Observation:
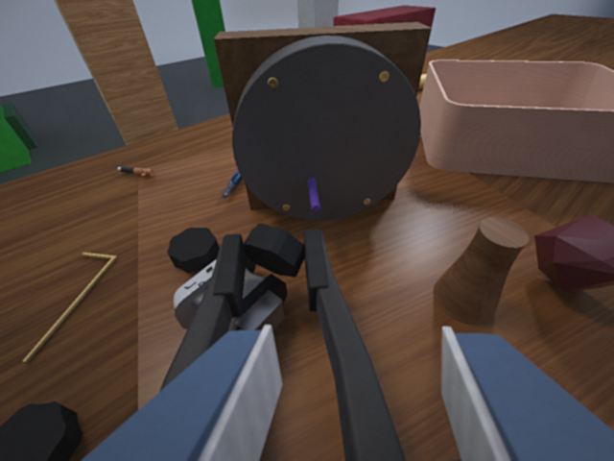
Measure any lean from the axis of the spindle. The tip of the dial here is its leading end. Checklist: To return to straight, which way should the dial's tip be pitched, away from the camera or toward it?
The tip should be pitched 17° away from the camera.

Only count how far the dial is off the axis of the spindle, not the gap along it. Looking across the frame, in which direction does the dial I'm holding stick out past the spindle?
To the left.

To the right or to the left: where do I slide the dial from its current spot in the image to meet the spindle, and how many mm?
To the right, 23.0 mm

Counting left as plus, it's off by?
23.0 mm

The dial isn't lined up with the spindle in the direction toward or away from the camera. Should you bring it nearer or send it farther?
Farther

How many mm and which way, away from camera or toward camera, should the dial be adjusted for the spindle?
3.3 mm away from the camera.

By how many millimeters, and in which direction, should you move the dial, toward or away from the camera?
3.3 mm away from the camera

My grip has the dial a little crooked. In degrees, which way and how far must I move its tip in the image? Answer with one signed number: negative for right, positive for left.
27°

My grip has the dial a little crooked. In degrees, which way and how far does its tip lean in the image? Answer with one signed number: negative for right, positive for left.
-27°

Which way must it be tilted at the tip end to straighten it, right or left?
left
